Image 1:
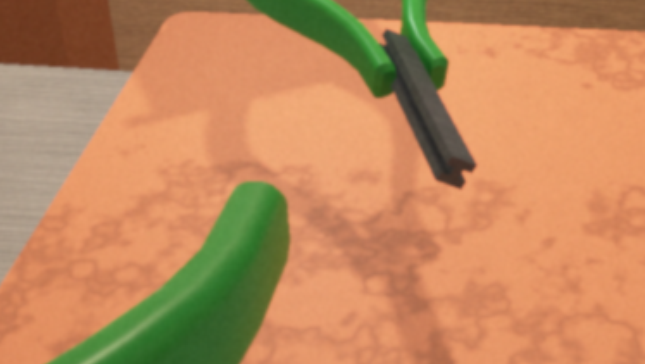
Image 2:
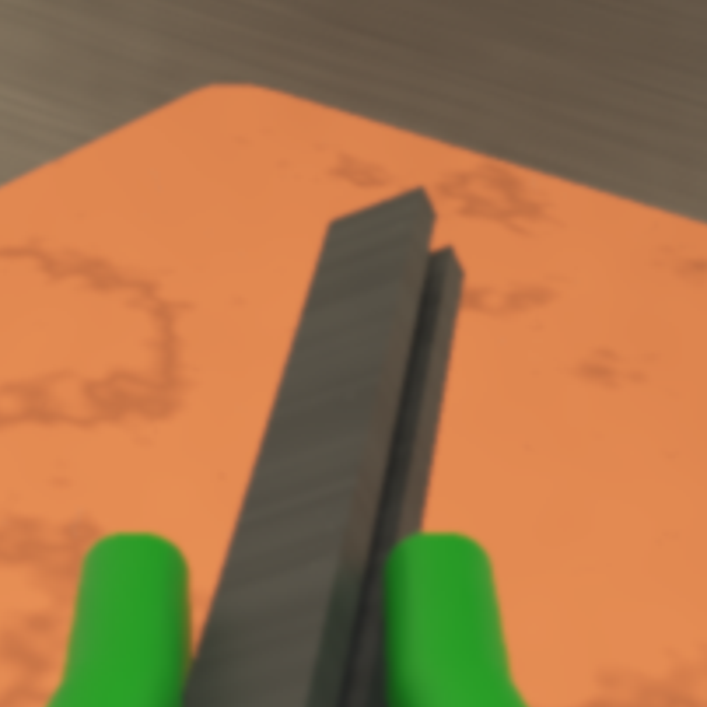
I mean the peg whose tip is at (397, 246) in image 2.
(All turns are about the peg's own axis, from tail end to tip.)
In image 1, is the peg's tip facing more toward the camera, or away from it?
Toward

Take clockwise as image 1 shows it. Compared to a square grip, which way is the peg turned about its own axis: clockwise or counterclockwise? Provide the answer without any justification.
Clockwise
